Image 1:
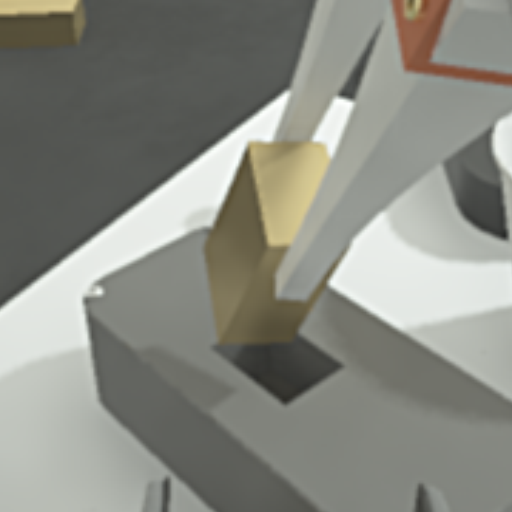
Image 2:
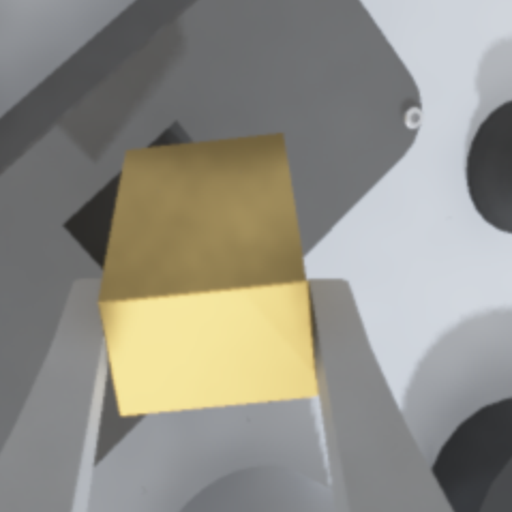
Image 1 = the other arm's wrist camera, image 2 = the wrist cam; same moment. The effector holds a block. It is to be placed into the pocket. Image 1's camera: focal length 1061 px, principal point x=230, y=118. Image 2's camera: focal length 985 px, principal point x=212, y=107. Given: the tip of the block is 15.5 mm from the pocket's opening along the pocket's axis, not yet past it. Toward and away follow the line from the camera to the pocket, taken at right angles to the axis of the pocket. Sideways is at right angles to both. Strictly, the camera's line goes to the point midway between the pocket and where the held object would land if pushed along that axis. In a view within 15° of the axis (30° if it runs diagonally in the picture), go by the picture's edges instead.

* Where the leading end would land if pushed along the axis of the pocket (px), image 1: x=249, y=344
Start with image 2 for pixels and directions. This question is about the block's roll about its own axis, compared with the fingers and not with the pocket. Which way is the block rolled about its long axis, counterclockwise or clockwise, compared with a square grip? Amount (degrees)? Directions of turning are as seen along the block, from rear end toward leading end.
Counterclockwise, 7°
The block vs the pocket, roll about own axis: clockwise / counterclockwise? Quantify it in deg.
Clockwise, 29°
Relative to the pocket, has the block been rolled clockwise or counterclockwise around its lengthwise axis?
Clockwise
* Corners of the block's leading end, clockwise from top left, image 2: x=126, y=149, x=283, y=132, x=292, y=226, x=142, y=242
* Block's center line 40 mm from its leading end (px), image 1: x=294, y=200
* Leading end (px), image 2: x=210, y=188
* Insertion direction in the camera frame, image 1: [0.06, 0.87, 0.48]
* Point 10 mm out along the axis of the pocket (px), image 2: x=172, y=221
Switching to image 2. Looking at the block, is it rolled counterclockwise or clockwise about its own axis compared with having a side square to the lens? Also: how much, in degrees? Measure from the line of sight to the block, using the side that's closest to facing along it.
Counterclockwise, 7°
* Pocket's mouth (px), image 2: x=153, y=210
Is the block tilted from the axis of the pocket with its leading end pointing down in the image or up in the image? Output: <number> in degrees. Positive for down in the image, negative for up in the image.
-26
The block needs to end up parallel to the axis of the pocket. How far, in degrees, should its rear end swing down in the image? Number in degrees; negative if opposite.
-26
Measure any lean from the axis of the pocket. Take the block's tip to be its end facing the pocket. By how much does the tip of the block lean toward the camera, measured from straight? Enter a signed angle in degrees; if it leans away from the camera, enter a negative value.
-11°
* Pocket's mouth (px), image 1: x=276, y=356
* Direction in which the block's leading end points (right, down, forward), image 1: [-0.24, 0.61, 0.75]
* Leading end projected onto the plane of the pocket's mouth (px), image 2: x=177, y=173
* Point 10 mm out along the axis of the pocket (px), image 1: x=274, y=324
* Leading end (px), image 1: x=246, y=294
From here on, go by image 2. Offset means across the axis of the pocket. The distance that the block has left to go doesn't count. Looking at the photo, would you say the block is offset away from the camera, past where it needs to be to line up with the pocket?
Yes
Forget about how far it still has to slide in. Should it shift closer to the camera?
Yes
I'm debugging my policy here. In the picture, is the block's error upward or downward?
Upward
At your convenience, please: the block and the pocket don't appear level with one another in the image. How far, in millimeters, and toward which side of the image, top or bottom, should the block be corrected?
Toward the bottom, 7.9 mm
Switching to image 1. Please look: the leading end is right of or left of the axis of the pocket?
Left
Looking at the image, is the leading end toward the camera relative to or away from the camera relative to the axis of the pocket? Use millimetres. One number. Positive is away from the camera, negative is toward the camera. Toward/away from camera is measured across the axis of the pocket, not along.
4.8
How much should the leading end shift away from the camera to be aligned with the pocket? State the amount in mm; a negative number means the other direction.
-4.8
